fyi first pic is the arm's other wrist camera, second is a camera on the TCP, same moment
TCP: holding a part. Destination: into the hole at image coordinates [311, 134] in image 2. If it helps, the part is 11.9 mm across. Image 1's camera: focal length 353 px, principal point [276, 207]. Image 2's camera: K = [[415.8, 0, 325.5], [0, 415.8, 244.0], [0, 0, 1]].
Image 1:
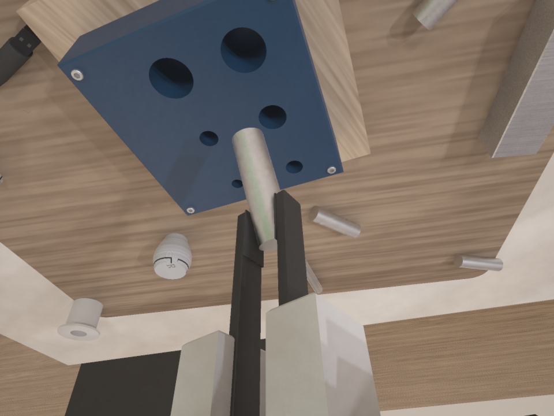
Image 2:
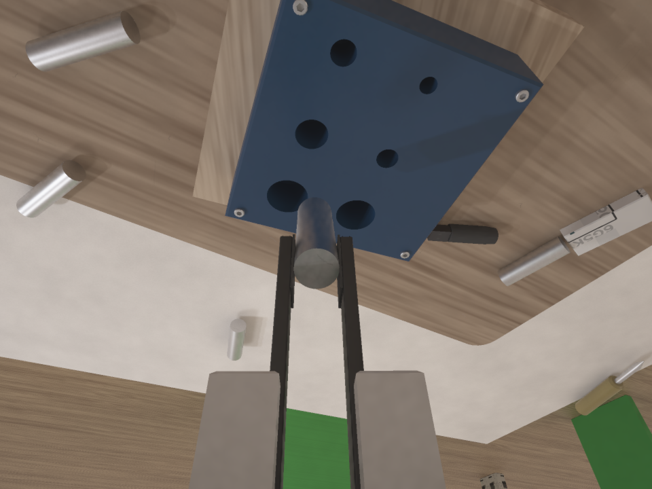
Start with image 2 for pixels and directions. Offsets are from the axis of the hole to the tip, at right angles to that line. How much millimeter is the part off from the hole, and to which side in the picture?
1.1 mm to the right
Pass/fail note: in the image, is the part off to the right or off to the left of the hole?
Off to the right
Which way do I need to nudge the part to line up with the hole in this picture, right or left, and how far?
Left, 1.1 mm
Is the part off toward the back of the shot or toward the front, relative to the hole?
Toward the back
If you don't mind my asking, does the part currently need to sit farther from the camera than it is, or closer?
closer
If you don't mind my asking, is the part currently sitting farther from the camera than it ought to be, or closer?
farther
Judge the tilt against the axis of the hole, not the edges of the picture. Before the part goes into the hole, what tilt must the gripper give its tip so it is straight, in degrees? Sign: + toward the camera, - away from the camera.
+21°
